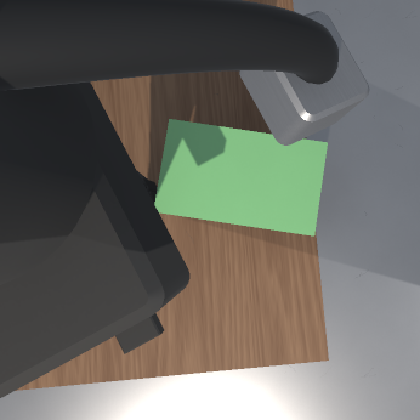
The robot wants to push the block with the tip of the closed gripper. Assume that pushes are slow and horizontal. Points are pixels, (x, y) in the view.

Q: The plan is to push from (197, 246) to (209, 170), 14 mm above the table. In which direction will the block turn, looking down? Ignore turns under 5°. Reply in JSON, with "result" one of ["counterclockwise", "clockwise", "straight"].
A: {"result": "clockwise"}
